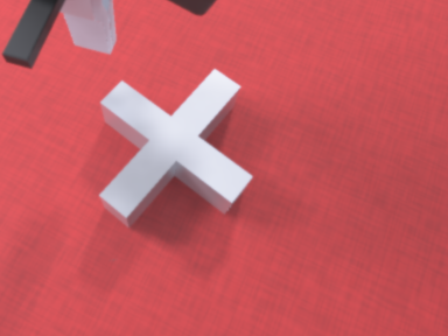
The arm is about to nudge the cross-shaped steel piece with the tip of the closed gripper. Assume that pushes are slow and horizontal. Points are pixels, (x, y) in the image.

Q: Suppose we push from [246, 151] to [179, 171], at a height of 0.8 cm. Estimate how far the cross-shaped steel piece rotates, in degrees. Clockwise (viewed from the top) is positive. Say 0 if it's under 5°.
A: 26
